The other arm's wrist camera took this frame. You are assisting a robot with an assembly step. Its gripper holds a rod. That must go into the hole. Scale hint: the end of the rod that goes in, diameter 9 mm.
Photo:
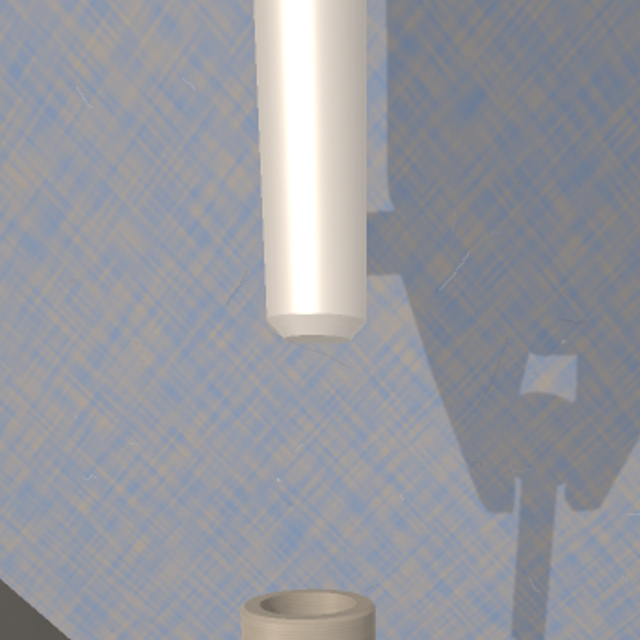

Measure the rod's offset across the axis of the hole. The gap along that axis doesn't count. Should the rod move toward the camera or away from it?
toward
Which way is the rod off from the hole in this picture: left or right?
right
